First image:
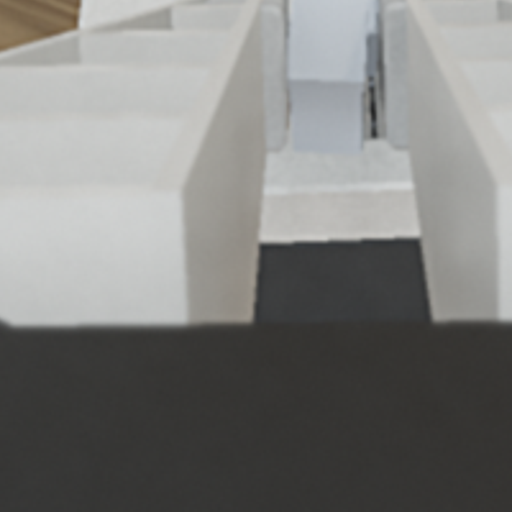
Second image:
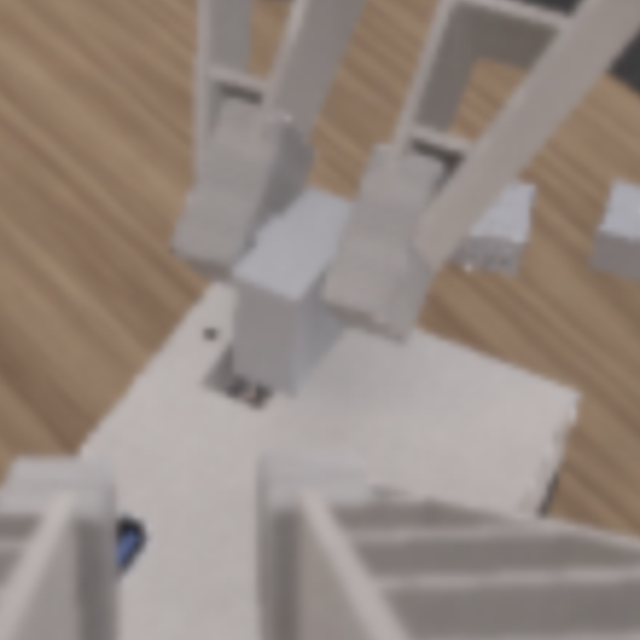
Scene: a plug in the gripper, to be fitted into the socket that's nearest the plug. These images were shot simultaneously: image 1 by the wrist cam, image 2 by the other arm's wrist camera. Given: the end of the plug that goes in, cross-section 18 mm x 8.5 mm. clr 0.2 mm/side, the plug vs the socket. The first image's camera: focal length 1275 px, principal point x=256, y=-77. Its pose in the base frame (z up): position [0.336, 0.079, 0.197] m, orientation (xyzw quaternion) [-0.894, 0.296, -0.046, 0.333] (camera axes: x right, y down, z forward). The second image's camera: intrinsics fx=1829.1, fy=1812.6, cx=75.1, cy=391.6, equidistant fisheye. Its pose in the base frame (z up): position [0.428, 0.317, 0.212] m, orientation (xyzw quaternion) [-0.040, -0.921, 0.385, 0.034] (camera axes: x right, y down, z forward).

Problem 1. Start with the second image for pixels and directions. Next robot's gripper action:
Swing the plug's rear end 4 deg right, pivoting on its lower end. Twist it 5 deg counterclockwise, as seen from its rear end. Move the plug 4.2 mm left and 1.6 mm closer to the camera. Then push it straight in.
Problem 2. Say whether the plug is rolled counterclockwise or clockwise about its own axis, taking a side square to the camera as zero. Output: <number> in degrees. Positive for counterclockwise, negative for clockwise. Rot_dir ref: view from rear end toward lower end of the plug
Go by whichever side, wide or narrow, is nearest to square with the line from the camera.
-26
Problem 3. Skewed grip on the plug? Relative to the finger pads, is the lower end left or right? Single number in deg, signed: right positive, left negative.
0
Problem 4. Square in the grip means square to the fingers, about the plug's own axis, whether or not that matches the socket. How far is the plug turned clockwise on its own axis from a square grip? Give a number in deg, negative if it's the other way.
5
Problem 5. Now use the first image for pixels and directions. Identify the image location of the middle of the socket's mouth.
x=359, y=78
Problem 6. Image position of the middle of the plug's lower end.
x=332, y=93
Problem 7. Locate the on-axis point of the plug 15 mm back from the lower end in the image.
x=329, y=23
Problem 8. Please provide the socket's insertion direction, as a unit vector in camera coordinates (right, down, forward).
[0.12, 0.62, 0.77]
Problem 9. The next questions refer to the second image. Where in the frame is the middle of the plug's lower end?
x=296, y=344
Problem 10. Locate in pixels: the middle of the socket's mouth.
x=261, y=354
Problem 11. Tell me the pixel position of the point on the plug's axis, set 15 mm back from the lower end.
x=302, y=255
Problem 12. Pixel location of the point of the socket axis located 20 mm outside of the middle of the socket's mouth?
x=278, y=233
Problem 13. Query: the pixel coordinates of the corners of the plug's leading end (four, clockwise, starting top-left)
x=301, y=292, x=359, y=315, x=291, y=399, x=232, y=374
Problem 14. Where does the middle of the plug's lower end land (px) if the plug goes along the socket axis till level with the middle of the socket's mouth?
x=295, y=351
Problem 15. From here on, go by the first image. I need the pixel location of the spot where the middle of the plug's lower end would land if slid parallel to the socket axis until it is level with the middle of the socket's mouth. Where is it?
x=332, y=98
